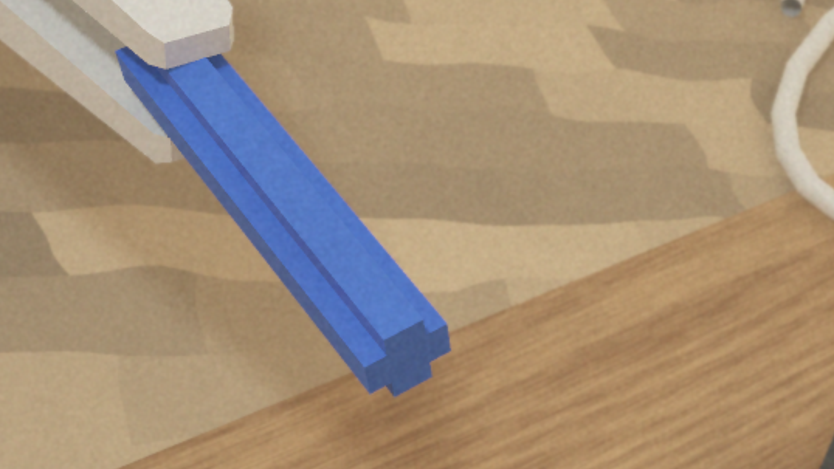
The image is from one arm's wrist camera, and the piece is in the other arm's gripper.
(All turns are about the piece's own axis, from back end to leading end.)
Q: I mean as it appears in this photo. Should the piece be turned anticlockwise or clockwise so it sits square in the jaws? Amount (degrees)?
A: 10 degrees clockwise
